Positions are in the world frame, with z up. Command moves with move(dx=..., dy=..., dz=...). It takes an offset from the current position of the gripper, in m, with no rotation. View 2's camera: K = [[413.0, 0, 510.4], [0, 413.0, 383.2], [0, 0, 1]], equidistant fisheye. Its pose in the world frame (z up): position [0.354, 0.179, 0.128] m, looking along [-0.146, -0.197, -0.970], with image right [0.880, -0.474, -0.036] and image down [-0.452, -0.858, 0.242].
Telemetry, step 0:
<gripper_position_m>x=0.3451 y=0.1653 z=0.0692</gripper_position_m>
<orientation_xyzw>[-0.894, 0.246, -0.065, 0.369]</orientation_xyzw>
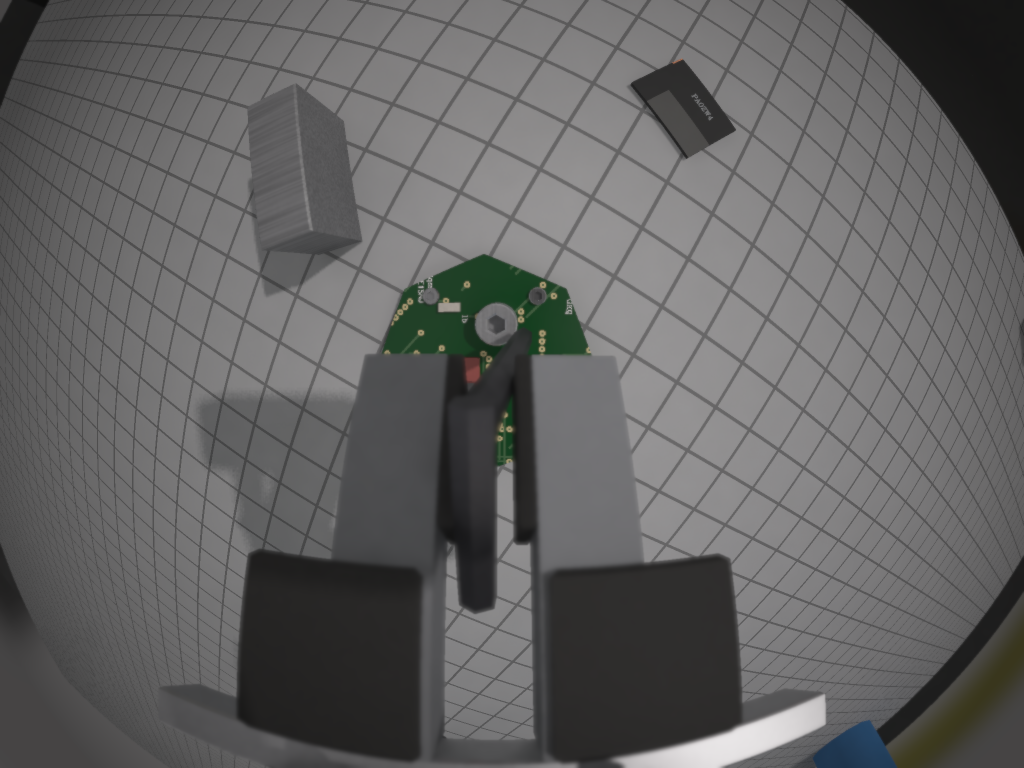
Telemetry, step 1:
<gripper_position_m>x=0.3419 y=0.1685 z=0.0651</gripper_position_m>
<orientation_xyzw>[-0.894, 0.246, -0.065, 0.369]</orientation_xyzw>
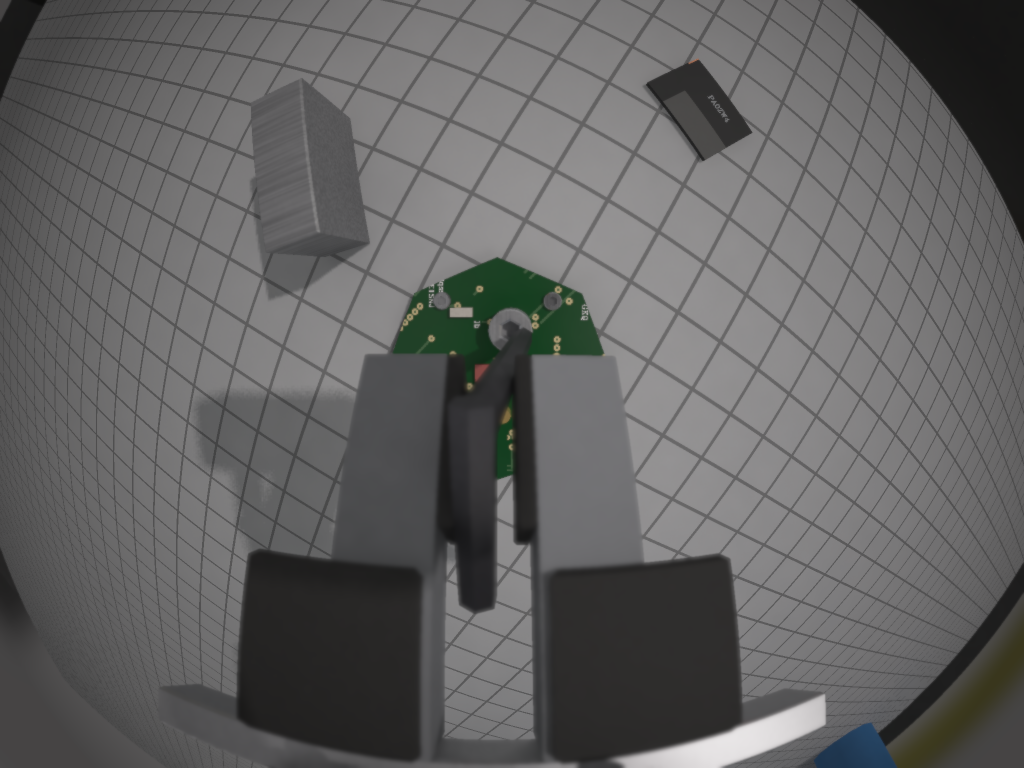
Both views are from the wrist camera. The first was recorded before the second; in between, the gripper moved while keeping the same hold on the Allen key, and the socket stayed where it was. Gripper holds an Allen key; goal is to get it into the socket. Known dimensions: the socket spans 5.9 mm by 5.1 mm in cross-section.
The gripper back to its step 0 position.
move(dx=0.0032, dy=-0.0032, dz=0.0041)
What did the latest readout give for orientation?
[-0.894, 0.246, -0.065, 0.369]
